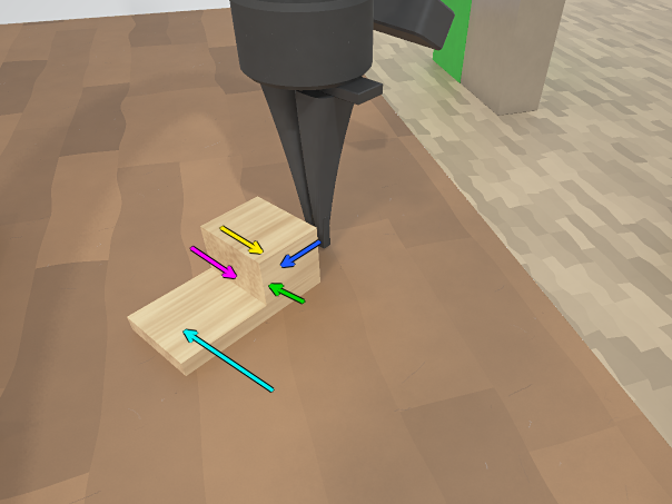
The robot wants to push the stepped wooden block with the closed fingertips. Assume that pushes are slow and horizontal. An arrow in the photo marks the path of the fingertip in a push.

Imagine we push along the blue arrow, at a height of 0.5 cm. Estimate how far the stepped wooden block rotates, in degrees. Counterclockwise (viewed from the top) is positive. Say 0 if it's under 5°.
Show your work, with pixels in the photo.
The push goes from [318, 242] to [282, 265].
In the photo, it goes mostly left.
The center of mass is at [247, 270]. Projected to the push's height, it's at [250, 285].
The push's line passes through the center of mass.
Pushing left, through the center of mass, slides it with almost no turn.
Answer: 0
